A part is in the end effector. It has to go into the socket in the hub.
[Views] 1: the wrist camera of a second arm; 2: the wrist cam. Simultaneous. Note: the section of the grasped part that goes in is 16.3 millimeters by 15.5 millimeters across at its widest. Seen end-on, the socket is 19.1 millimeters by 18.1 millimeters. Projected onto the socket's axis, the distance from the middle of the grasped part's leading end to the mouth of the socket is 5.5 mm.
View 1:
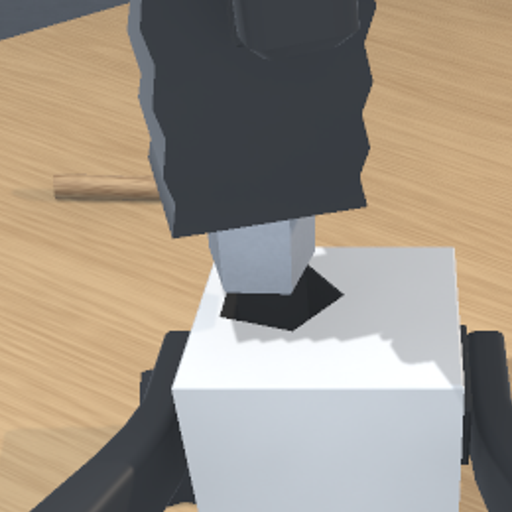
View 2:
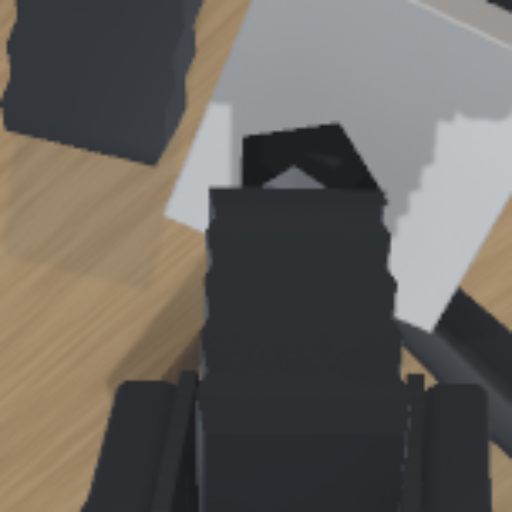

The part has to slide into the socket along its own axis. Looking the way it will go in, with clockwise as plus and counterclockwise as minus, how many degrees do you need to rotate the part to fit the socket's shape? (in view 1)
+21°
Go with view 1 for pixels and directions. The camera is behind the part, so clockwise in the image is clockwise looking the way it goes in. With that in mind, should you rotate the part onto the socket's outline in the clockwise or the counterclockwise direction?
Rotate it in the clockwise direction.
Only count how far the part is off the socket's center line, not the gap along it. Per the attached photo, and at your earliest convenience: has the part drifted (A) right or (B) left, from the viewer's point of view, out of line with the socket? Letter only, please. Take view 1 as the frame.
B
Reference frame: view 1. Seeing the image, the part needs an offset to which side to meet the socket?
The right
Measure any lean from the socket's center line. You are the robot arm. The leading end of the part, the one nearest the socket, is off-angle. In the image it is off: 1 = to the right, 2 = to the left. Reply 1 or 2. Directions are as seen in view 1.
2
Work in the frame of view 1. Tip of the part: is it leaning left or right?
Left.
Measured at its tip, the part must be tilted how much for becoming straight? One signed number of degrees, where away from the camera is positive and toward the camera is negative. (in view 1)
-9°
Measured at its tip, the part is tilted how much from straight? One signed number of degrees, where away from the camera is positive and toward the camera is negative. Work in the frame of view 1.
+9°
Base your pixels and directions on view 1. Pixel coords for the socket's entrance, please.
(279,294)
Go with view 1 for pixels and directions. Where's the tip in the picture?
(261,264)
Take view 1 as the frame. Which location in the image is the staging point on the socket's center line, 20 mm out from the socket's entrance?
(265,178)
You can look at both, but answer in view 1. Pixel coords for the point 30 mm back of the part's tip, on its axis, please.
(249,86)
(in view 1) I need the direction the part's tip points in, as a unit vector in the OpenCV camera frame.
[-0.07, 0.68, 0.73]
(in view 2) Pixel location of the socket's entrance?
(306,190)
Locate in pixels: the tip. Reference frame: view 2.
(292,225)
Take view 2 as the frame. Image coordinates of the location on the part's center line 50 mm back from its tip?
(299,486)
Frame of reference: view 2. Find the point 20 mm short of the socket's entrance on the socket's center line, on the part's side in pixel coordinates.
(281,275)
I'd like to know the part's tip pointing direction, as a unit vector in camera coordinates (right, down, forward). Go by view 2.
[-0.06, -0.61, 0.79]
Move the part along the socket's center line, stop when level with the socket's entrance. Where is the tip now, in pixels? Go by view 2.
(299,203)
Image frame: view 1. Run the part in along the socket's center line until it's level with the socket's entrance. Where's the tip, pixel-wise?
(265,294)
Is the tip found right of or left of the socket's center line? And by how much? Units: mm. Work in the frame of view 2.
Left, 0.4 mm
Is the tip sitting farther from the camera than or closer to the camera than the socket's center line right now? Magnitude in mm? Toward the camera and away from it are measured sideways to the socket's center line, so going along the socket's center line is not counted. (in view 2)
Farther, 2.1 mm
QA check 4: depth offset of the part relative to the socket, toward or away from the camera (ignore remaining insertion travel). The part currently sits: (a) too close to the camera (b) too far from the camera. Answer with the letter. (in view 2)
b
